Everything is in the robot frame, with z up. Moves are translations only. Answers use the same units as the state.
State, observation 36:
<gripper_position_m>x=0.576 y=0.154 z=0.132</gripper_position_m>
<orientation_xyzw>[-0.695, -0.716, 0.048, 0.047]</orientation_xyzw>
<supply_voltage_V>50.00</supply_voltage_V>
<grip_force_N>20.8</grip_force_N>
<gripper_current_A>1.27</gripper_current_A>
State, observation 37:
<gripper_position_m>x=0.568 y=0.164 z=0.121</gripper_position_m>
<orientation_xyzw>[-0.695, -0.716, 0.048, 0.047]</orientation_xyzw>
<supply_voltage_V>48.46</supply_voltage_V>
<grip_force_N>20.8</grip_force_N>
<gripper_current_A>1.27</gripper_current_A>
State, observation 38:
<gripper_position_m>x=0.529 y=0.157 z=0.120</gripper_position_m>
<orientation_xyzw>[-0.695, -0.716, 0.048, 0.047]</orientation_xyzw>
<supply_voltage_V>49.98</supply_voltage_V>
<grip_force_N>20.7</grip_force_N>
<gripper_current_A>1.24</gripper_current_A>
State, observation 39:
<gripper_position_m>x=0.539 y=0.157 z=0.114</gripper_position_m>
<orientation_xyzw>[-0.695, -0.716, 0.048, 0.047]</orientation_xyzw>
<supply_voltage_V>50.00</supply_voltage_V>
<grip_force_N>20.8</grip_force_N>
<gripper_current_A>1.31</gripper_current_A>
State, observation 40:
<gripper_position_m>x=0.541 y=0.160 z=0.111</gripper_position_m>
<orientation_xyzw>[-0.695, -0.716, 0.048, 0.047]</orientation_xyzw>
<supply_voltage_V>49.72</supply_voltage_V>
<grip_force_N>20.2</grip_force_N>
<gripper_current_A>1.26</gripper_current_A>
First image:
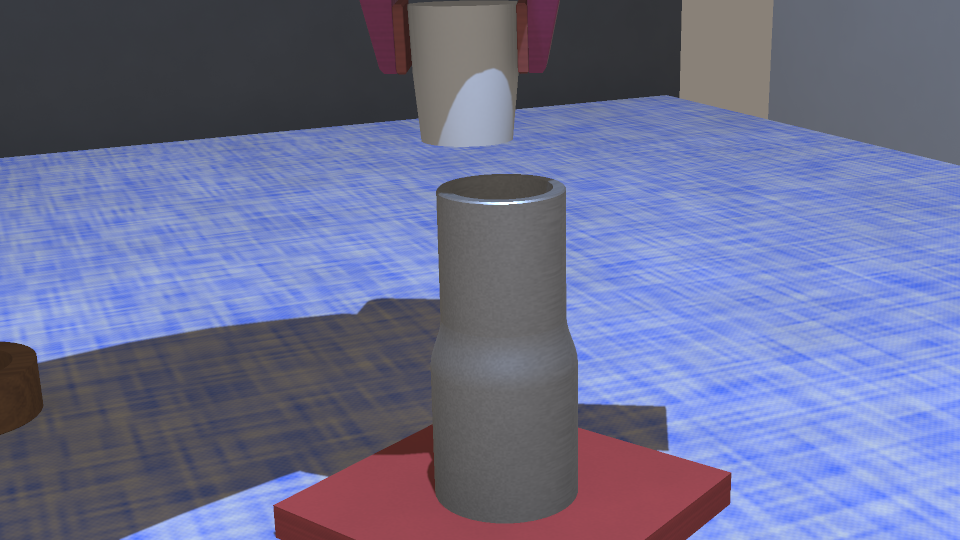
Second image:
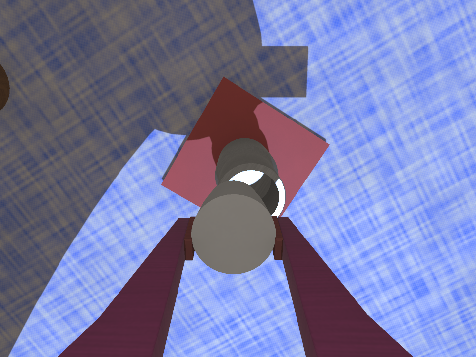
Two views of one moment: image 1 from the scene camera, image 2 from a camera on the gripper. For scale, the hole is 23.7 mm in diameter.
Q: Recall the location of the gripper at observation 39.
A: x=0.539 y=0.157 z=0.114

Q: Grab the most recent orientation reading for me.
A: [-0.695, -0.716, 0.048, 0.047]
